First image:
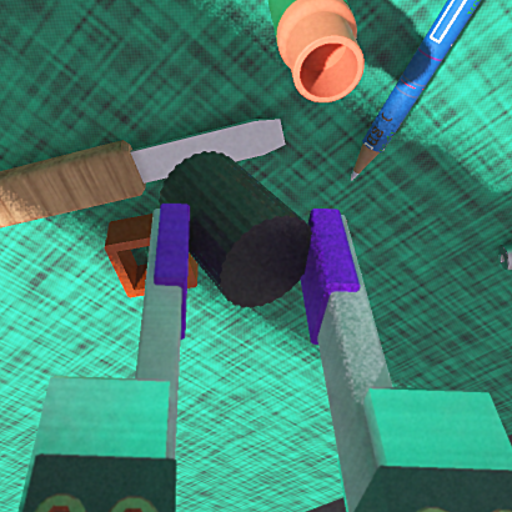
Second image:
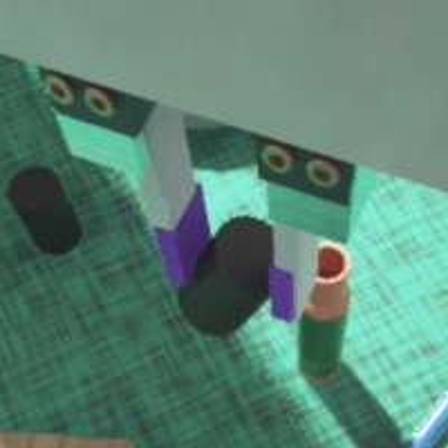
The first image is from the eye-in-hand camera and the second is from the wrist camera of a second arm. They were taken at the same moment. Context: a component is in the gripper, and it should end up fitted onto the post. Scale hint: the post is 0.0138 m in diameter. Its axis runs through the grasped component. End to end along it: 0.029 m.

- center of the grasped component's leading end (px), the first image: (201, 194)
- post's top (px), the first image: (328, 71)
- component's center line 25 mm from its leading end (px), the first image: (258, 253)
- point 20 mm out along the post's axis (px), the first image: (346, 123)
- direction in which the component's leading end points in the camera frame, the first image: [-0.42, -0.54, 0.73]
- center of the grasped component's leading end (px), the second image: (212, 302)
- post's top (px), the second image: (326, 262)
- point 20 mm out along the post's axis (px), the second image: (330, 219)
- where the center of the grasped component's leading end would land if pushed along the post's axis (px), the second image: (214, 312)
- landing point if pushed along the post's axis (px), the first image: (201, 180)
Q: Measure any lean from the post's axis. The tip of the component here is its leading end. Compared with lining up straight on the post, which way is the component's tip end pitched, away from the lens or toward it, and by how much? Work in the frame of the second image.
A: Away from the lens, 5.1°
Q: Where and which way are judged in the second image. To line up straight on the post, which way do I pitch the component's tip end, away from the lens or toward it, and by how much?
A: Toward the lens, 5.1°
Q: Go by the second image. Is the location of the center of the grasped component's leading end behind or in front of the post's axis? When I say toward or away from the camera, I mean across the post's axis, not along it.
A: in front
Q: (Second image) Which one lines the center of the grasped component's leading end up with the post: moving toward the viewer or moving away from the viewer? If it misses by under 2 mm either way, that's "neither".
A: away
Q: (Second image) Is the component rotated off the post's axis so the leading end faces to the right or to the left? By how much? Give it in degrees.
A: left, 26.8 degrees
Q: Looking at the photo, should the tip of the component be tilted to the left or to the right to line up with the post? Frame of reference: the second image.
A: To the right.
